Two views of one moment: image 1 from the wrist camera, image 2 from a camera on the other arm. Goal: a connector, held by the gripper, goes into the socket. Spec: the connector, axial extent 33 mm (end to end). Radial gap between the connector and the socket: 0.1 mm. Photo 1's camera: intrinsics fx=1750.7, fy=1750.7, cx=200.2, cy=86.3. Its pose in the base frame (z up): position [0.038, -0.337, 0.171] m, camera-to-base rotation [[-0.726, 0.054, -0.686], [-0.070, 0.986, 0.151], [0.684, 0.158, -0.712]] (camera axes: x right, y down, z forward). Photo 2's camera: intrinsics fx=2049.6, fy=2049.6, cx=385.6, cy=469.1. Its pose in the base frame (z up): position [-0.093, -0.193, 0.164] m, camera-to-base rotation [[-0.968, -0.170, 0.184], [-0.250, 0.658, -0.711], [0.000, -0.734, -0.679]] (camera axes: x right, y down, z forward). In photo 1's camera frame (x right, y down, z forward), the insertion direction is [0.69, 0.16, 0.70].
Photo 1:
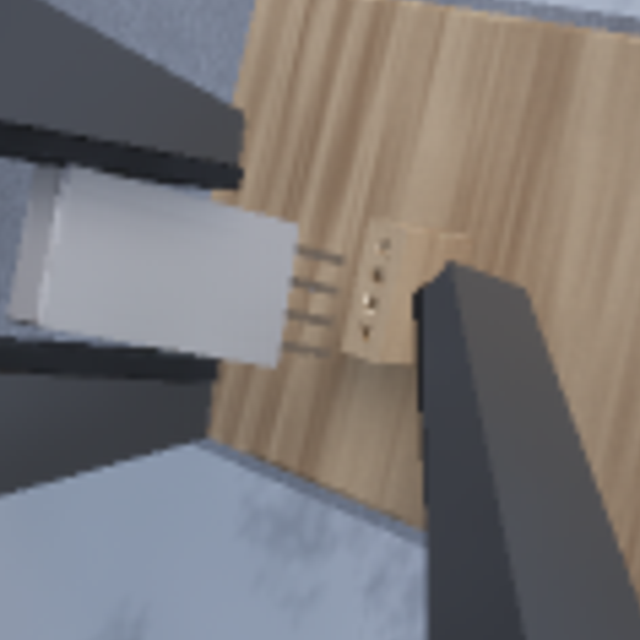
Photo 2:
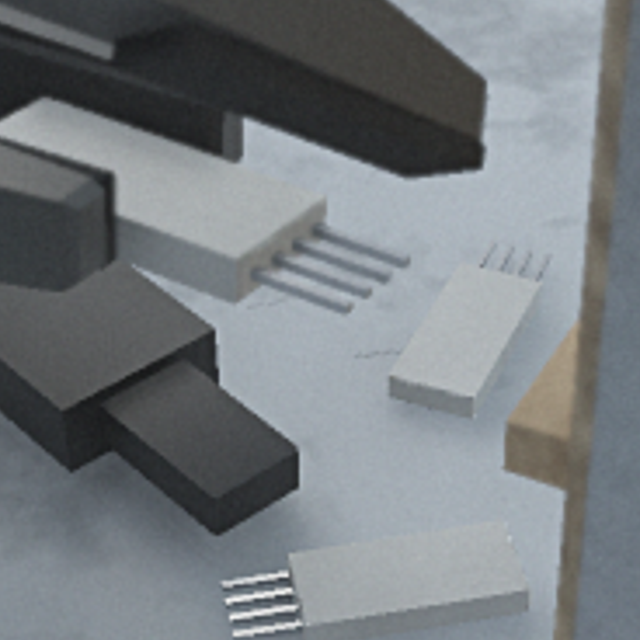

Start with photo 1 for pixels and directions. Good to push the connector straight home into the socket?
Not yet. Tilt the connector's tail end 4° down in the image, pivoting on its tip. Twist it 9° clockwise, as seen from its tail end. Move the connector 2 mm up in the image and 5 mm farther from the camera. Then slide it straight in.
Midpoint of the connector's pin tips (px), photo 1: [333, 307]
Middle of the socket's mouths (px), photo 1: [373, 289]
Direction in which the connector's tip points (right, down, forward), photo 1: [0.68, 0.22, 0.70]
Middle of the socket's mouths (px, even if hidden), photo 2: [541, 392]
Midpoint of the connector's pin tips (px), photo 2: [378, 285]
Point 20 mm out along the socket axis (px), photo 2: [281, 309]
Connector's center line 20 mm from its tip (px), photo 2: [135, 195]
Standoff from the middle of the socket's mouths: 12 mm
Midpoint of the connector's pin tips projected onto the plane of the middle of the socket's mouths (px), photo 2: [540, 335]
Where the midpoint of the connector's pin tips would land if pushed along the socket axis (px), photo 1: [421, 316]

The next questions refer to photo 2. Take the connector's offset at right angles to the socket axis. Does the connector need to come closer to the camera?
No.

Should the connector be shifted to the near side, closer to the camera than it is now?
No
